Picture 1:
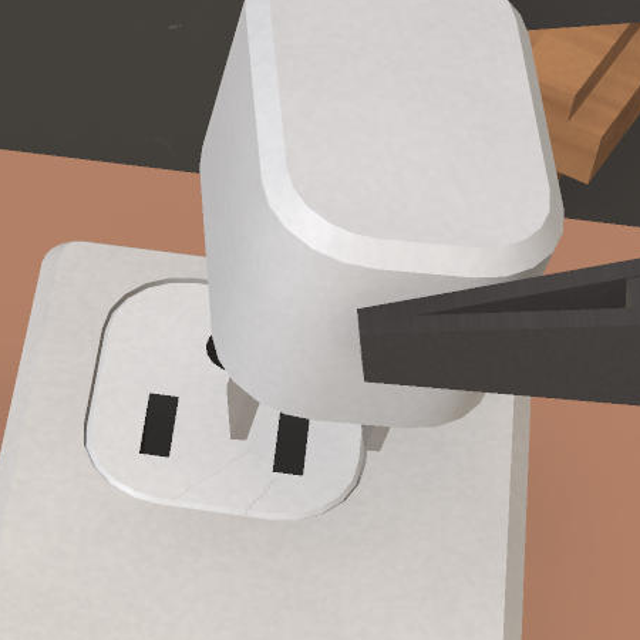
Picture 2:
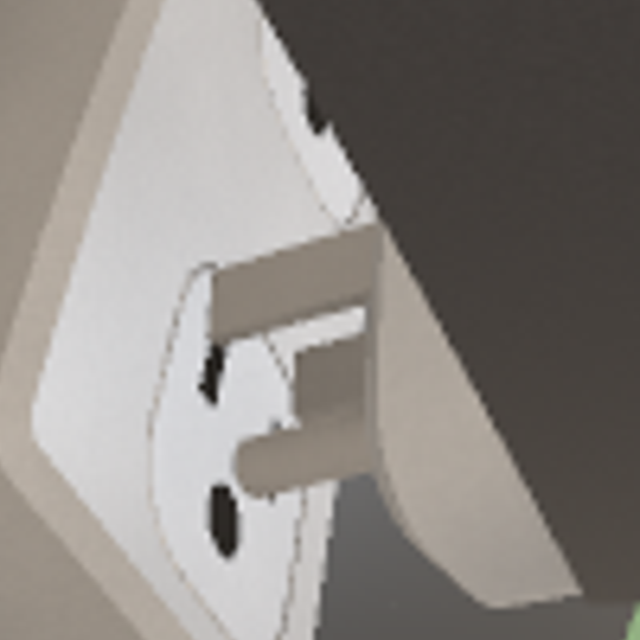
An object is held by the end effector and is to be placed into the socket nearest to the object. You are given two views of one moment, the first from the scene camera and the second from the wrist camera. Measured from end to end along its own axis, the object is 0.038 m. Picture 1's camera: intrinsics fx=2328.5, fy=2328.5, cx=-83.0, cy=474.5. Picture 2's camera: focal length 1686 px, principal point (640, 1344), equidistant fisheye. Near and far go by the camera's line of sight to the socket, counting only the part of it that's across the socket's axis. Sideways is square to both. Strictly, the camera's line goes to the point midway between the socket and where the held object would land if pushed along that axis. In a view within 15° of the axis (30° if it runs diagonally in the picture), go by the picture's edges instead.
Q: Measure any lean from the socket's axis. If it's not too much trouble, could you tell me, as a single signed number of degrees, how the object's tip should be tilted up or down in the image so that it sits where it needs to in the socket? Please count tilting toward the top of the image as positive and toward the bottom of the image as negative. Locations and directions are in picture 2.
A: +5.0°

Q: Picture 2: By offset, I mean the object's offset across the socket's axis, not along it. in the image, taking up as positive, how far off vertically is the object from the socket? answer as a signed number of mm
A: +4.3 mm

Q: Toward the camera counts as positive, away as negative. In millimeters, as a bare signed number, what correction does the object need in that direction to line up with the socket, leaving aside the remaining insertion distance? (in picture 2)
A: -4.3

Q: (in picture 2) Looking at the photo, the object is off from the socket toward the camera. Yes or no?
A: Yes

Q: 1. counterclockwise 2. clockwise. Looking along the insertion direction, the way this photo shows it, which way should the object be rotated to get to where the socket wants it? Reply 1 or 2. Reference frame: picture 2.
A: 2

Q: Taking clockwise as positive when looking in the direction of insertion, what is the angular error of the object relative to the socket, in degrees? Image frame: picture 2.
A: -9.8°

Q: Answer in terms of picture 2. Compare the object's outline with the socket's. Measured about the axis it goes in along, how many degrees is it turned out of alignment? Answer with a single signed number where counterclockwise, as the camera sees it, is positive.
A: +9.8 degrees

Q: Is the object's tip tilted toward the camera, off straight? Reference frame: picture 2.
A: No.

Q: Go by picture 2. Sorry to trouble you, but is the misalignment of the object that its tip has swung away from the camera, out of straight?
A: Yes

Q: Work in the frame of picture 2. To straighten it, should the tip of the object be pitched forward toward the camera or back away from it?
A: The tip should be pitched forward toward the camera.
